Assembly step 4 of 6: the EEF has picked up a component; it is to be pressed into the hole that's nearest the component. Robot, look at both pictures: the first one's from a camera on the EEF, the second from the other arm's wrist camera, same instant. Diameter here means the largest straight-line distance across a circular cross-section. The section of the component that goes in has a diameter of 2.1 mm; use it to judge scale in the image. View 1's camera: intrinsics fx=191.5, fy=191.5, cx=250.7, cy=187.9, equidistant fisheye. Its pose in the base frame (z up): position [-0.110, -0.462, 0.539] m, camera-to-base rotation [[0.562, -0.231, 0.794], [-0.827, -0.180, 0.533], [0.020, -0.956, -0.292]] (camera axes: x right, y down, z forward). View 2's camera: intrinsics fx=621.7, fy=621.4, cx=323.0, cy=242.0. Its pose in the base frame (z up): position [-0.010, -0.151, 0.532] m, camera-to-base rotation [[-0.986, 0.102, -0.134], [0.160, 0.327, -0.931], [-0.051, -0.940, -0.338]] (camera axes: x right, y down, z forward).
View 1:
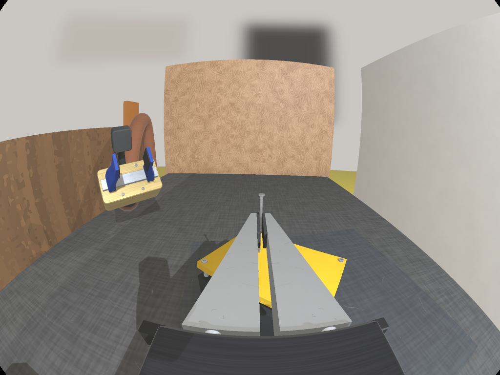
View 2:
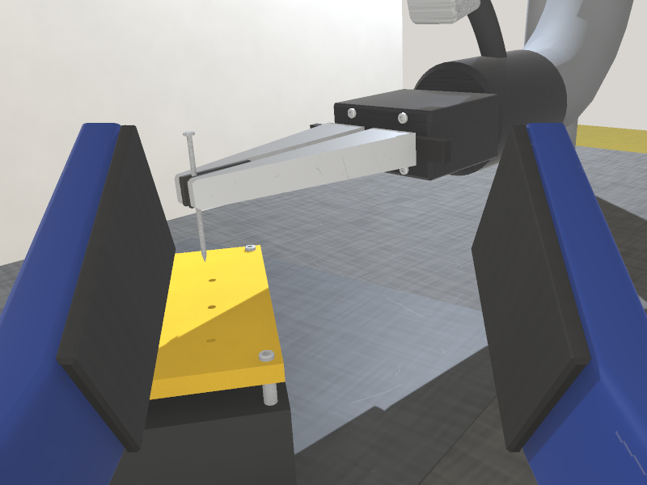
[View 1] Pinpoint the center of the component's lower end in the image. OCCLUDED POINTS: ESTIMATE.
(258, 253)

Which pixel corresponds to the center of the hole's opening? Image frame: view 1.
(257, 271)

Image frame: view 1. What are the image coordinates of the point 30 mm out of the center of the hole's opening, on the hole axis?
(258, 244)

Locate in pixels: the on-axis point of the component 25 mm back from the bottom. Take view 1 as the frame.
(260, 228)

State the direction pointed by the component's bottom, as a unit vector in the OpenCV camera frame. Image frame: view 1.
[-0.02, 0.96, 0.29]

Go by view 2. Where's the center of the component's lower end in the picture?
(205, 261)

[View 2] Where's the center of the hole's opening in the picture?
(211, 307)

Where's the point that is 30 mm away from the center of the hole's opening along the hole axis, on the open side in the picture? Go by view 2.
(203, 240)

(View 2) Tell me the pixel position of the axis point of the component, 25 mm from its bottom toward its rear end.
(197, 203)

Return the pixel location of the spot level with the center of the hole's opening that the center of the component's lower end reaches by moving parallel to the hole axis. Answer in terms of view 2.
(210, 306)

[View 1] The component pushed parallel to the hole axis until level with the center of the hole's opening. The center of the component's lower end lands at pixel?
(258, 271)

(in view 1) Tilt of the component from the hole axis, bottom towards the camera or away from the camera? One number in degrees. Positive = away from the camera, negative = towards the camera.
0

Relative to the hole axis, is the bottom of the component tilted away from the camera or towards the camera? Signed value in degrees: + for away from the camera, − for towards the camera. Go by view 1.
0

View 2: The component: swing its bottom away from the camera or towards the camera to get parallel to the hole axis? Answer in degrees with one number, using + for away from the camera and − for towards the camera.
0
